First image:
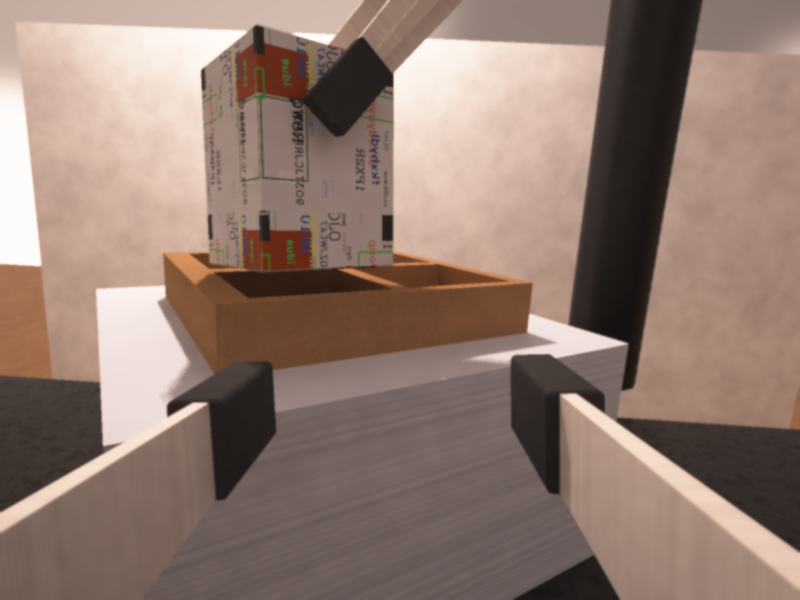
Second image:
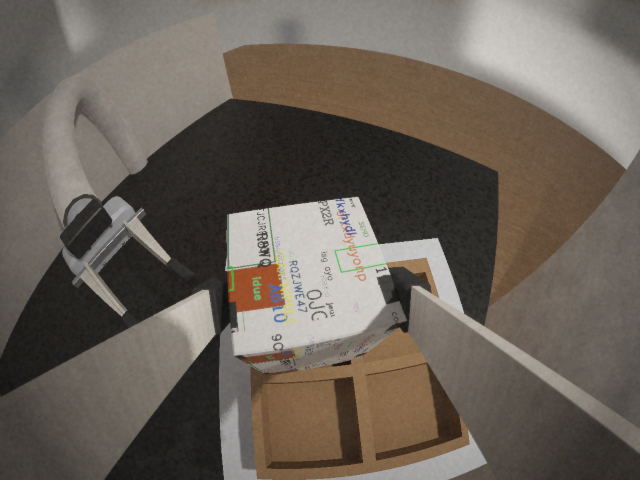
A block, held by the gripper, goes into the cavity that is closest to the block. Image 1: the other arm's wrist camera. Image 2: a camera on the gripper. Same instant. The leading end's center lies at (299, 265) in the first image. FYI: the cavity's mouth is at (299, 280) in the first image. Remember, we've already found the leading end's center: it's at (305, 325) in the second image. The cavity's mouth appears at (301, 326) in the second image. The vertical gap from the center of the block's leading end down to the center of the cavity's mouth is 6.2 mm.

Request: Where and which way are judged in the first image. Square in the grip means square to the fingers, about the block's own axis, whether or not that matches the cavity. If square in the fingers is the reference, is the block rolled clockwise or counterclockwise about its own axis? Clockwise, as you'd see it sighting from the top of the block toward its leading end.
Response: Counterclockwise
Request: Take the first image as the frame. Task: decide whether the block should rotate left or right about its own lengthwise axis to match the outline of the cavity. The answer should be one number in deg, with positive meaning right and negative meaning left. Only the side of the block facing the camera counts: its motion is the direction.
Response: -7
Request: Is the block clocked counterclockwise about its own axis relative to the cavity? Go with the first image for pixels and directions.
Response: Yes
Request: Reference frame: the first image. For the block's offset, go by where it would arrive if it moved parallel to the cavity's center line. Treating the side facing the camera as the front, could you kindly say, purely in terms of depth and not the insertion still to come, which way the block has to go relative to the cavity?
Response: Toward the front
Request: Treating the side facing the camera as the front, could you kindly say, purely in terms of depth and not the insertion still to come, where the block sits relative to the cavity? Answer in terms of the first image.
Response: Behind it
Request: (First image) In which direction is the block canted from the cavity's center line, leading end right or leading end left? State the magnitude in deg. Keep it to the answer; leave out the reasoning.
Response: Right, 2 degrees
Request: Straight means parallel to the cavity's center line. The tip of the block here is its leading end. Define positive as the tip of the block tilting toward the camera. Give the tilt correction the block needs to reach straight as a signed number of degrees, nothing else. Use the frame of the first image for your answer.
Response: -5
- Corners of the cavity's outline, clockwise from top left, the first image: (213, 271), (333, 267), (393, 289), (248, 298)
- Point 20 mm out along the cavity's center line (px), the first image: (299, 234)
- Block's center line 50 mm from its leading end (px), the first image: (297, 149)
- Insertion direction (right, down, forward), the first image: [-0.05, 0.98, 0.21]
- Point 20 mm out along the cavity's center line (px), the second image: (298, 317)
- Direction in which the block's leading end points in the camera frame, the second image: [-0.04, 0.57, 0.82]
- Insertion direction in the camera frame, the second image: [0.04, 0.57, 0.82]
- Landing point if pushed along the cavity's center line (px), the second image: (306, 327)
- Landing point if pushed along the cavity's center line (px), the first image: (299, 278)
